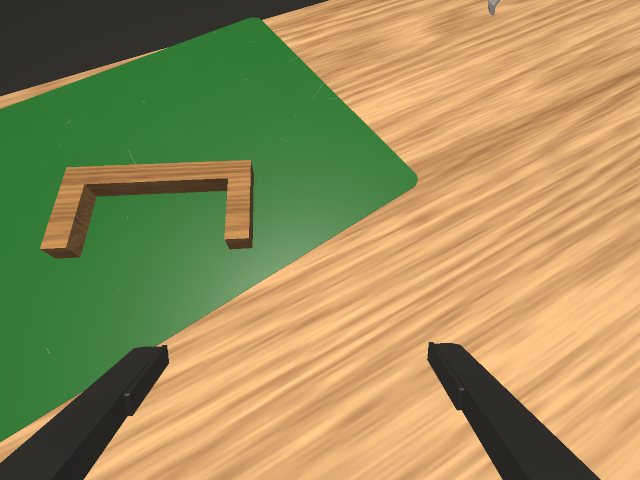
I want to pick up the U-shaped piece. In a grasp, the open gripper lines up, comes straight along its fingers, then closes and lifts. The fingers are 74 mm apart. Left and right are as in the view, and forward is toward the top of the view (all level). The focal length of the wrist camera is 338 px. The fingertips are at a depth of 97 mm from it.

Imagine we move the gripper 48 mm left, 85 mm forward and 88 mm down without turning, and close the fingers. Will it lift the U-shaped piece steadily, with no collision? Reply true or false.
false

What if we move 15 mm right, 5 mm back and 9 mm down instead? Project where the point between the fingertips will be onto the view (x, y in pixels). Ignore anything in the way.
(348, 374)

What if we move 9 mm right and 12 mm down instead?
(328, 358)

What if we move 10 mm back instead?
(298, 391)

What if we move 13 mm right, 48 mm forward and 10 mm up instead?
(343, 193)
